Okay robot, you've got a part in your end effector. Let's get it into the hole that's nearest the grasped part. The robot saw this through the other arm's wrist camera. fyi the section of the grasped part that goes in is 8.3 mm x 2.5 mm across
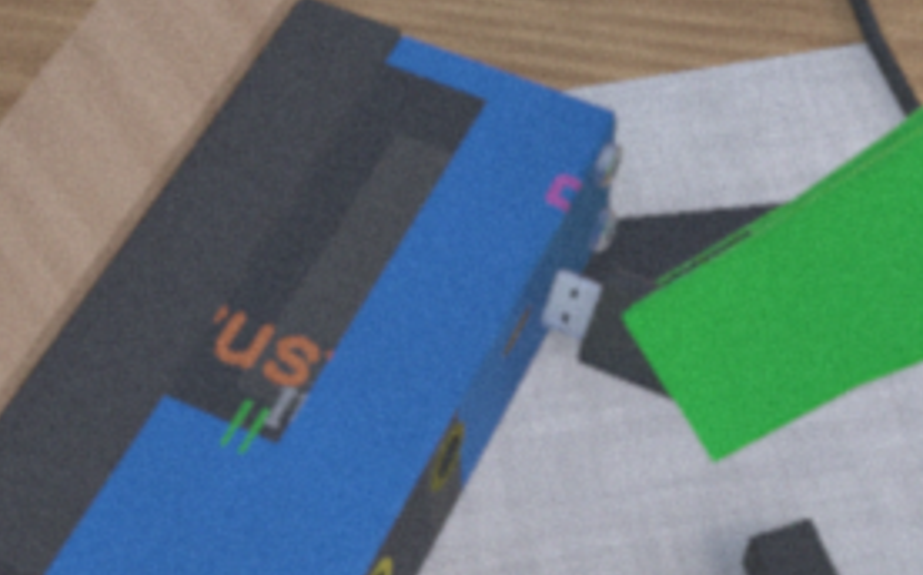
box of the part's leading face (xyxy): [539, 269, 560, 324]
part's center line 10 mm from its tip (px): (616, 322)
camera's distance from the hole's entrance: 22.6 cm
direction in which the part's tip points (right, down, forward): [-0.90, -0.37, 0.23]
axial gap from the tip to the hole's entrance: 3 mm
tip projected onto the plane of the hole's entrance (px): (531, 289)
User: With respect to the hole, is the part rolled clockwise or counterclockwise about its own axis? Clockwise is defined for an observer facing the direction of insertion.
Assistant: counterclockwise
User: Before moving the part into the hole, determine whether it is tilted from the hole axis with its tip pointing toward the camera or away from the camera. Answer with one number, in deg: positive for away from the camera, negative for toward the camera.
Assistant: +0.4
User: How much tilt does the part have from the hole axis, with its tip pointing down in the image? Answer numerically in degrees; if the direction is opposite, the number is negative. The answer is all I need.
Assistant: -0.1
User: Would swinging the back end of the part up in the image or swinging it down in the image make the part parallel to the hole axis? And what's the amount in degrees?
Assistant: 0.1° up
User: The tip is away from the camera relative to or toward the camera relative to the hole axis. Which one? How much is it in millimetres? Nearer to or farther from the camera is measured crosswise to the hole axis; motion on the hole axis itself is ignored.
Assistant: 2 mm toward
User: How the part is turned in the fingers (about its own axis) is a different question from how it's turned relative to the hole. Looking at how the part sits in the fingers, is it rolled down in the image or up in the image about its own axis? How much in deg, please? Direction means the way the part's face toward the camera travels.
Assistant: 5.5° up
